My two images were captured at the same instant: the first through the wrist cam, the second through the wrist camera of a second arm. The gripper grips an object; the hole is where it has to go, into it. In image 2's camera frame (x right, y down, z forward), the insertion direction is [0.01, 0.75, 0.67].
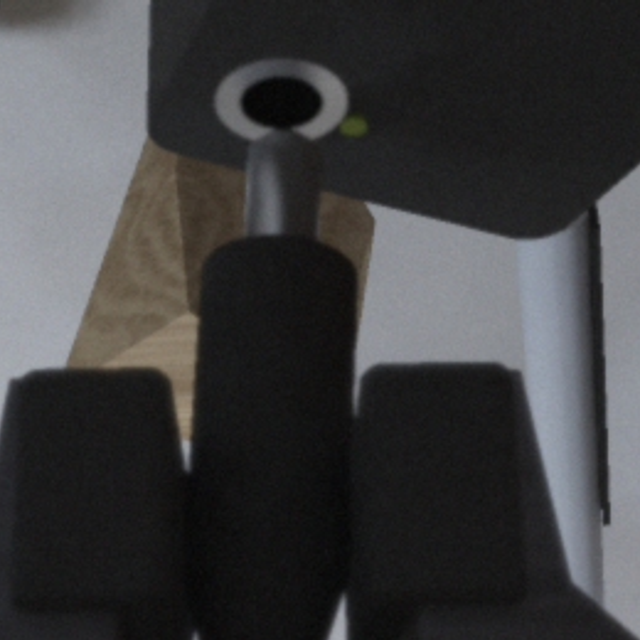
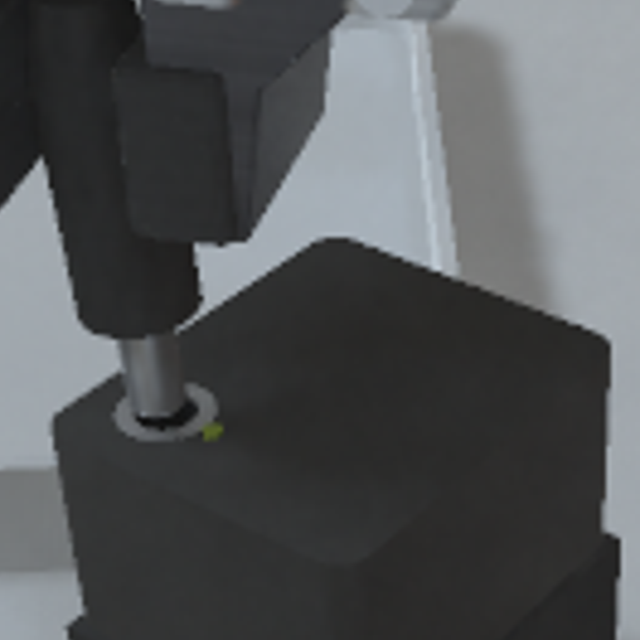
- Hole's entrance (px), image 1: (281, 103)
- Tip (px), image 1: (285, 144)
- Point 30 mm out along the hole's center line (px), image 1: (283, 485)
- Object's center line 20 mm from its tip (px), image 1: (274, 390)
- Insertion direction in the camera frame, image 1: [0.00, -0.96, 0.29]
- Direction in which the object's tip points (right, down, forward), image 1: [0.04, -0.96, 0.28]
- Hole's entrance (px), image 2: (165, 411)
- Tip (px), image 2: (159, 406)
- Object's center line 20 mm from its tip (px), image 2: (122, 216)
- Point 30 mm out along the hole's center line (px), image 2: (126, 121)
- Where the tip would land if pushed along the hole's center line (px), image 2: (161, 424)
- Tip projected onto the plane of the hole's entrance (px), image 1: (285, 121)
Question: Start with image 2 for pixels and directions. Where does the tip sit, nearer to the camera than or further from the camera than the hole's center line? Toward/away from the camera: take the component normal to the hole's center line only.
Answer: Nearer
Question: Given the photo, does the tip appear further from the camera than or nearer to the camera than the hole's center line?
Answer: Nearer
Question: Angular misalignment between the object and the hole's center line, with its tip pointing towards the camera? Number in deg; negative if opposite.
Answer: 1
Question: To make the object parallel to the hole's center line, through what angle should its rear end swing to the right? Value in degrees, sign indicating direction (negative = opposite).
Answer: 3
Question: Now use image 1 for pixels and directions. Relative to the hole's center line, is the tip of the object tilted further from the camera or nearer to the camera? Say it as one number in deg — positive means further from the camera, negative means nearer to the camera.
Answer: 0
